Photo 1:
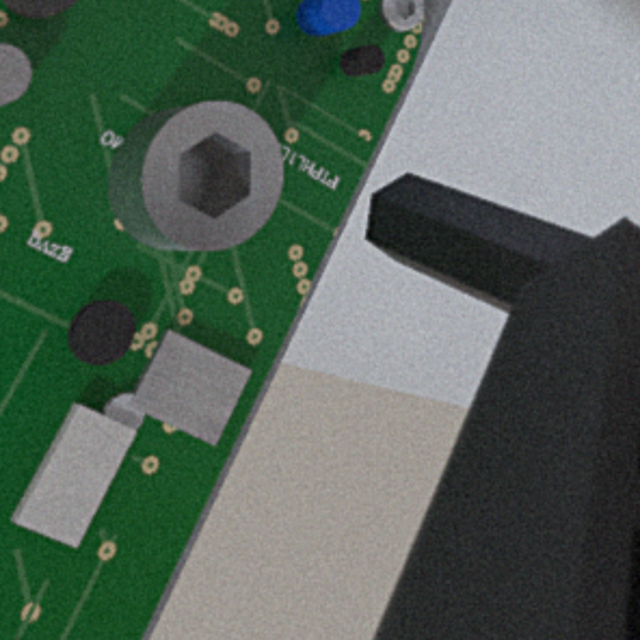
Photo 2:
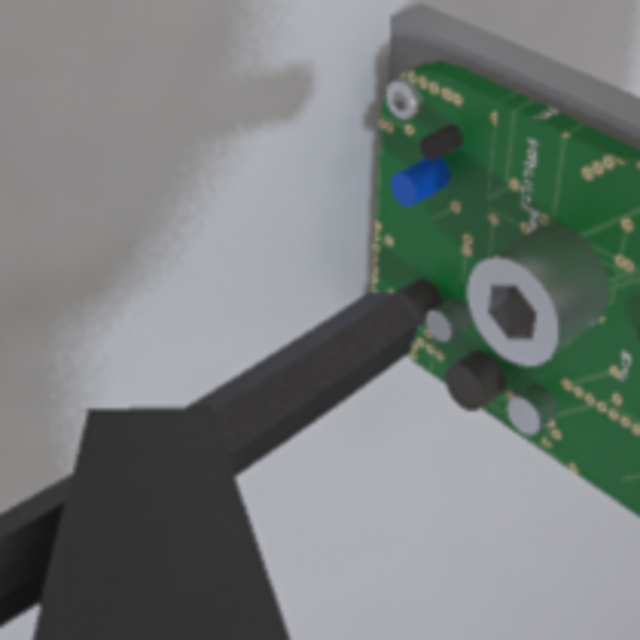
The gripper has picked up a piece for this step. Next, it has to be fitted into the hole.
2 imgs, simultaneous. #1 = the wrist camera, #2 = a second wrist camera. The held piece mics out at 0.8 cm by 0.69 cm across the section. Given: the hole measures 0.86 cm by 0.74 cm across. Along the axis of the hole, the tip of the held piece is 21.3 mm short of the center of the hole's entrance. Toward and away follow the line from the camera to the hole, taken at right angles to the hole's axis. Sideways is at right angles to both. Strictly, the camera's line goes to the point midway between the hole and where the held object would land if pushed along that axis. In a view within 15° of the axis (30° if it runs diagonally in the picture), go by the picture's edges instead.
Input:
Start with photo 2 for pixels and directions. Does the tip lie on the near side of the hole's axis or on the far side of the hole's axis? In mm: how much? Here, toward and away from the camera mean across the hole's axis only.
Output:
near side, 7.9 mm

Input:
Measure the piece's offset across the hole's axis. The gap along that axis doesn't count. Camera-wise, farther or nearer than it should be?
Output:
Nearer

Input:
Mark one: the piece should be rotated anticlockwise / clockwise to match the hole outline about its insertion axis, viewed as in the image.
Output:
anticlockwise

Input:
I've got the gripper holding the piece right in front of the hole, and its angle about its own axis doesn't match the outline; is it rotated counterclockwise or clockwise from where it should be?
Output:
It's rotated 4.4° clockwise from where it should be.

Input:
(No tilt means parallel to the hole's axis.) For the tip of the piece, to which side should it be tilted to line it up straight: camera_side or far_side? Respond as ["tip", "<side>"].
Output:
["tip", "camera_side"]

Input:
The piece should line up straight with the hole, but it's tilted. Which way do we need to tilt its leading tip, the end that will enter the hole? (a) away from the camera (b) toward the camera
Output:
b
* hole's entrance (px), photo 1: (215, 175)
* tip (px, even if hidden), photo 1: (398, 215)
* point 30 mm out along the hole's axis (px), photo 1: (349, 164)
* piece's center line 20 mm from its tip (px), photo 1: (522, 265)
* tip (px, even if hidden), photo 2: (391, 321)
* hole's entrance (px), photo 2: (511, 312)
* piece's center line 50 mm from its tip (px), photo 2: (22, 557)
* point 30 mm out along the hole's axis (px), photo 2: (330, 429)
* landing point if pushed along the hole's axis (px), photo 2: (518, 242)
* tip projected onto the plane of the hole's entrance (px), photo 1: (300, 216)
